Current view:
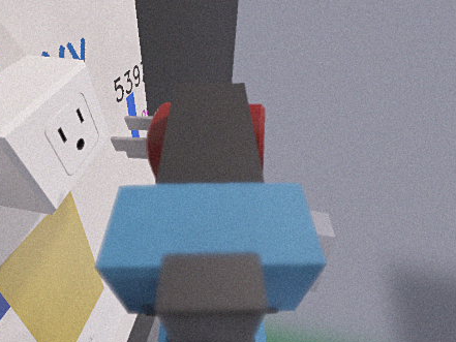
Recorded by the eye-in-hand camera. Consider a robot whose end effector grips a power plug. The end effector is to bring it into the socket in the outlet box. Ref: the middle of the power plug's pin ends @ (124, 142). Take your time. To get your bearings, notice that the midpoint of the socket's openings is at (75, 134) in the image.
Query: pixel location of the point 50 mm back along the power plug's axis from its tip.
(246, 147)
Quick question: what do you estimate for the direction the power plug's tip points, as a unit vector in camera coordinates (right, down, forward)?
[-0.98, -0.03, 0.19]
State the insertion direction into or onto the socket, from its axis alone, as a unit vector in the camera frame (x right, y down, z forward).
[-0.98, -0.12, 0.13]
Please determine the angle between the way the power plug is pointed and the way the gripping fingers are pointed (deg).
79.6 deg
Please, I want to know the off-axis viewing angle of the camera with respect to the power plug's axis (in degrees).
60.4 deg
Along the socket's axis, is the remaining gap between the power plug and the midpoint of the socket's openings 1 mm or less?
No
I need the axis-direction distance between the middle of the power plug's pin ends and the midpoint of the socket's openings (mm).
22.3 mm
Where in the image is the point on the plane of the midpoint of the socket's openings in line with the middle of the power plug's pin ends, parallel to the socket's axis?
(74, 135)
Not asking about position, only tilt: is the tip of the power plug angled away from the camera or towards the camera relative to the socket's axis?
Away
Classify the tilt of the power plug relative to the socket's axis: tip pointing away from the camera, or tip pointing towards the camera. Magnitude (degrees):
Away, 3.8 deg
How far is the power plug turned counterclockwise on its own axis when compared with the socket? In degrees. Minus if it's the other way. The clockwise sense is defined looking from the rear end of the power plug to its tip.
-0.2
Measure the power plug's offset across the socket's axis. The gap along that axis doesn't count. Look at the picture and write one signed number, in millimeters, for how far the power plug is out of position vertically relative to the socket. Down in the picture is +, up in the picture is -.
+0.7 mm
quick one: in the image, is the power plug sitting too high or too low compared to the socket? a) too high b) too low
b
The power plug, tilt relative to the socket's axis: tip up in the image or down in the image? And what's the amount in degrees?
Down, 4.7 deg
